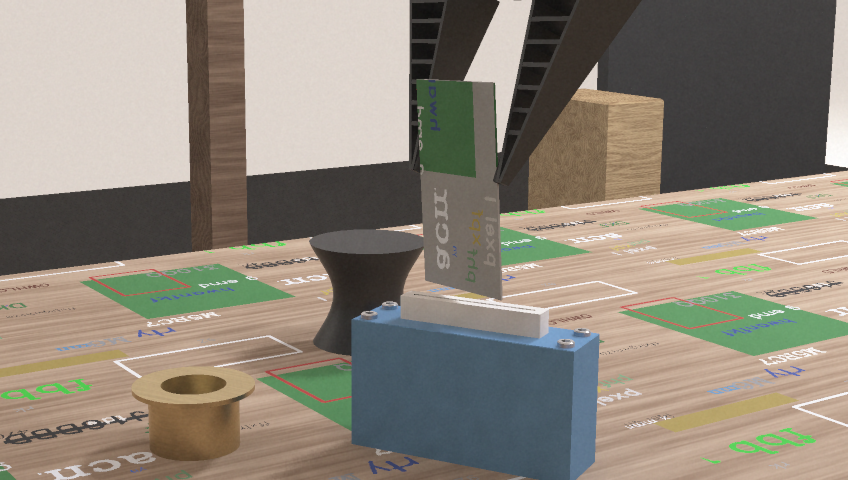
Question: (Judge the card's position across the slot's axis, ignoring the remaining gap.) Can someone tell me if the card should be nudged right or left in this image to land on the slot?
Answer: It should be nudged right.
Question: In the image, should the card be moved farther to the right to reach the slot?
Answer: Yes
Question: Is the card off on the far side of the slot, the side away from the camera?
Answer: Yes
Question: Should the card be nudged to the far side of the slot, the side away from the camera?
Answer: No
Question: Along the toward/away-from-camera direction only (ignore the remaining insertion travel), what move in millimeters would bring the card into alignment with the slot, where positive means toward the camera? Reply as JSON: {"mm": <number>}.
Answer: {"mm": 3.4}
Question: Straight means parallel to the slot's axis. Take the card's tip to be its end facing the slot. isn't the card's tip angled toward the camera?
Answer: yes
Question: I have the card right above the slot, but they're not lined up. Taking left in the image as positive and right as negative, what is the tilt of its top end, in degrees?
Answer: 3.2°
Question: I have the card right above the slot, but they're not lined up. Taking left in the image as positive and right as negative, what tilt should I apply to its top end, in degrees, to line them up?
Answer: -3.2°
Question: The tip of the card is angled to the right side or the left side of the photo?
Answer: It is angled to the right side.
